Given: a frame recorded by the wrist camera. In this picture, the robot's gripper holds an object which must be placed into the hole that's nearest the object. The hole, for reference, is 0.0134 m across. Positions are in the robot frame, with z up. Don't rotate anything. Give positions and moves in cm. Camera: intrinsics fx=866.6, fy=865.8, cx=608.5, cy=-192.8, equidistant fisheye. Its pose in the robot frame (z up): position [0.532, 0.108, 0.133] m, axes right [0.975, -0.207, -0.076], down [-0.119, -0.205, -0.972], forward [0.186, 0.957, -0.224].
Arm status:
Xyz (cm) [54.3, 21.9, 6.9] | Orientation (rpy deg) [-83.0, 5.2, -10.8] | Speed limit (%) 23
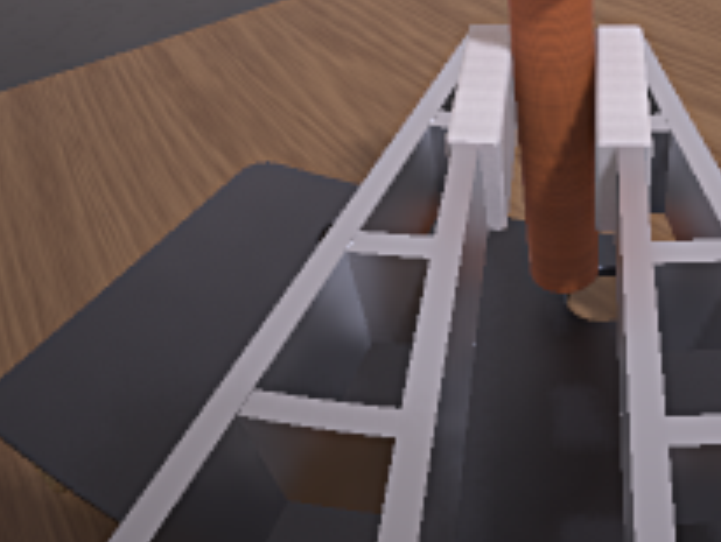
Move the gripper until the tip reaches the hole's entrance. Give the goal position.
[54.9, 21.7, 6.4]
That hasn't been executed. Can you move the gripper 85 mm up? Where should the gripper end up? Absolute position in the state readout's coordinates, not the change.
[54.3, 21.9, 15.4]
